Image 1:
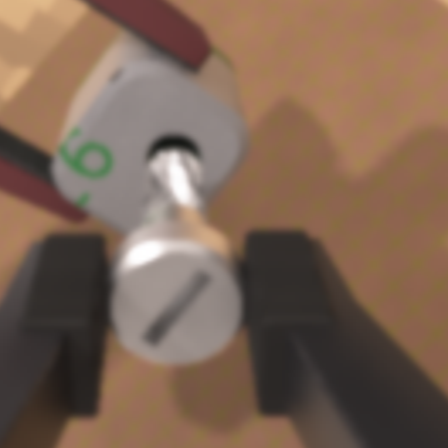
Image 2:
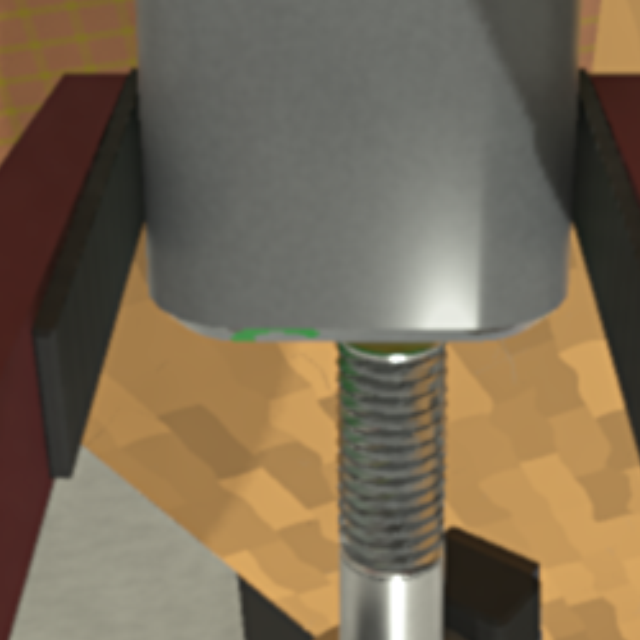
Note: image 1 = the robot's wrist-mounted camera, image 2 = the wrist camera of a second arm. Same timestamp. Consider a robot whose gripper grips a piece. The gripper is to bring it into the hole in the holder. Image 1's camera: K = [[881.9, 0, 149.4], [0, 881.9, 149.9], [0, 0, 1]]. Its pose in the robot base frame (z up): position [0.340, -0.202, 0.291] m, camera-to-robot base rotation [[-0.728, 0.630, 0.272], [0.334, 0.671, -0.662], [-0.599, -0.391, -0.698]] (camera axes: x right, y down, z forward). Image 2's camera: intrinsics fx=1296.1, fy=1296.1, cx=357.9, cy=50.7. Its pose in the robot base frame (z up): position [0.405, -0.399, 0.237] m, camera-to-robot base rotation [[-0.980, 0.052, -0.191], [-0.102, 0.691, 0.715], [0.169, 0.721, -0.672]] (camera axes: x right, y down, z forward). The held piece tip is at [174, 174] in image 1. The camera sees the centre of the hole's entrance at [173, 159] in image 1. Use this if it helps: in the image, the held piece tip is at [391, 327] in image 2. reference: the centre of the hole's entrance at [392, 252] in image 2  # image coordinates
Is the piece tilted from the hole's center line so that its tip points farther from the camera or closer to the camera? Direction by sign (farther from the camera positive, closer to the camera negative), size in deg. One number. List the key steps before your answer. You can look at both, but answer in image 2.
Tip at [391, 327]
30 mm back along its center line: [391, 617]
If it were straight, that would be at [389, 619]
The difference has a component of 1.2 px farther from the camera
At about 7.33 px/mm, that's 1.2 / 7.33 = 0.2 mm
Its back end leans asin(0.2 / 30) = 0° that way
Answer: 0
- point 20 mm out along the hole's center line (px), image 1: [174, 206]
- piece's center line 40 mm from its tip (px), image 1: [176, 292]
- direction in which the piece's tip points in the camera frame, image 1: [0.02, -0.37, 0.93]
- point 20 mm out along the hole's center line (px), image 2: [390, 458]
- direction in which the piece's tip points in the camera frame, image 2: [0.00, -0.96, -0.27]
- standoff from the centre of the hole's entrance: 7.1 mm
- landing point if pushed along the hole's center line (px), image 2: [392, 252]
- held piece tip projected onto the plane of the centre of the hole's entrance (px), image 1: [173, 159]
